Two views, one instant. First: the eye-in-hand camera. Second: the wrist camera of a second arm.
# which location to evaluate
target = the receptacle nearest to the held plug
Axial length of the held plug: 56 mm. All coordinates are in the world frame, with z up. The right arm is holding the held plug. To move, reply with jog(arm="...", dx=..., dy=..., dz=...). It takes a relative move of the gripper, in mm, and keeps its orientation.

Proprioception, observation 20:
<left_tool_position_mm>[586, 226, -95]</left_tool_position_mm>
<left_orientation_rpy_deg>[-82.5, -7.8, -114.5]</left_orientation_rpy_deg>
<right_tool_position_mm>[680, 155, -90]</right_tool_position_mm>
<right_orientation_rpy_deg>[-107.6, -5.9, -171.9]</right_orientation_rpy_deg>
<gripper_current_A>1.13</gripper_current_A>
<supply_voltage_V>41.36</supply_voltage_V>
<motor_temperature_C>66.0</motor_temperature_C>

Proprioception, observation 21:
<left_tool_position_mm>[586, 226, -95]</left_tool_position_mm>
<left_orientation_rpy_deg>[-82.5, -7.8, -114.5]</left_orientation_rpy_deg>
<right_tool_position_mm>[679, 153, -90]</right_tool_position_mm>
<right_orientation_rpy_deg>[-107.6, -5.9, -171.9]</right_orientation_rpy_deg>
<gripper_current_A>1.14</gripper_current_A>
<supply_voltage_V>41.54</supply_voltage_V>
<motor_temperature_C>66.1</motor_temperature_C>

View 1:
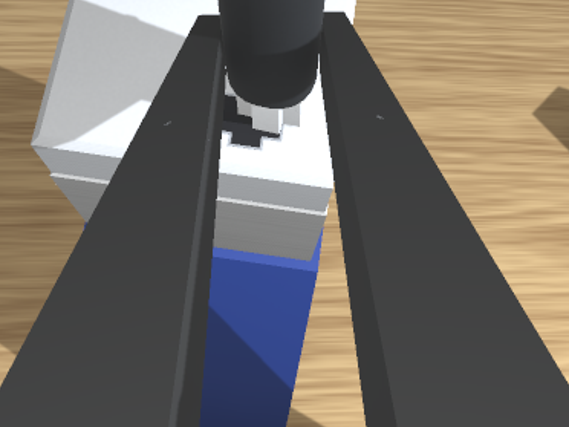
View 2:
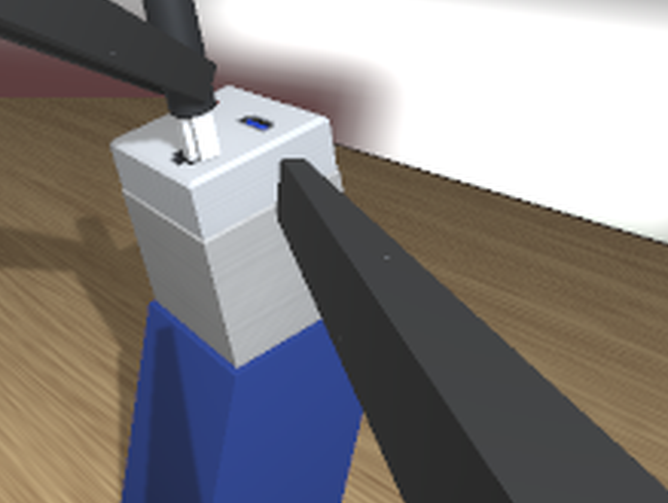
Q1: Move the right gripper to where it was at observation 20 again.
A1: jog(arm="right", dx=1, dy=2, dz=0)

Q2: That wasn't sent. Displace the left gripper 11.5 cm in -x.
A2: jog(arm="left", dx=-115, dy=0, dz=0)
